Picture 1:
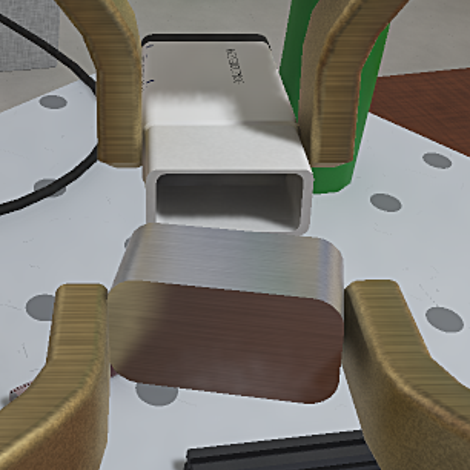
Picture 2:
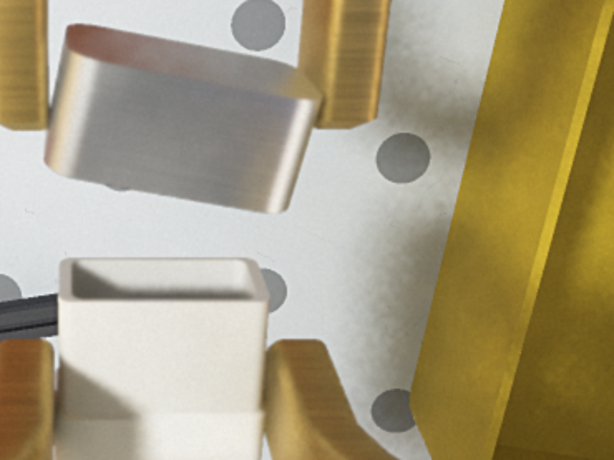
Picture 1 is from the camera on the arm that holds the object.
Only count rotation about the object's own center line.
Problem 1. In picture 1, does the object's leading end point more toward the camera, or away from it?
Away
